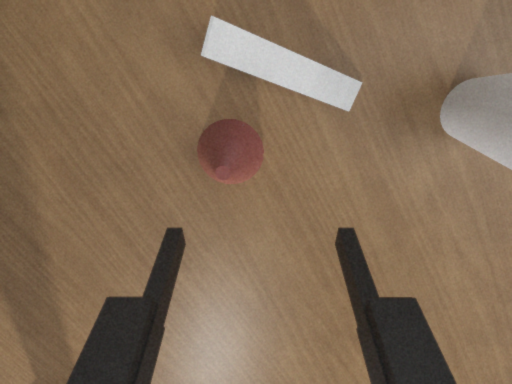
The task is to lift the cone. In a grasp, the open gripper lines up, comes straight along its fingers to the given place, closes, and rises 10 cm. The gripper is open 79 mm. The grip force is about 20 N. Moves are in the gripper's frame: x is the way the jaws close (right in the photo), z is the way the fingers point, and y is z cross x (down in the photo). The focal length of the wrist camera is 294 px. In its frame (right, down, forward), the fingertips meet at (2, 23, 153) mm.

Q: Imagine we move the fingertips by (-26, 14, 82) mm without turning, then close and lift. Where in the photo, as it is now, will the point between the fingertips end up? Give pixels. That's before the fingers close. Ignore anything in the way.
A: (226, 171)

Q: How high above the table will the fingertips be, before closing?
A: 38 mm

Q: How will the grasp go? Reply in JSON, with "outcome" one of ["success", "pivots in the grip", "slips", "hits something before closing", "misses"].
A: {"outcome": "success"}

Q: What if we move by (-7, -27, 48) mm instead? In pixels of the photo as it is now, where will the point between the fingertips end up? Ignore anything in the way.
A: (247, 144)

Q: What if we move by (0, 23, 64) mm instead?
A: (259, 195)

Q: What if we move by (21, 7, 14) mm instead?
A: (296, 226)

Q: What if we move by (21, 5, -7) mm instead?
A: (301, 253)
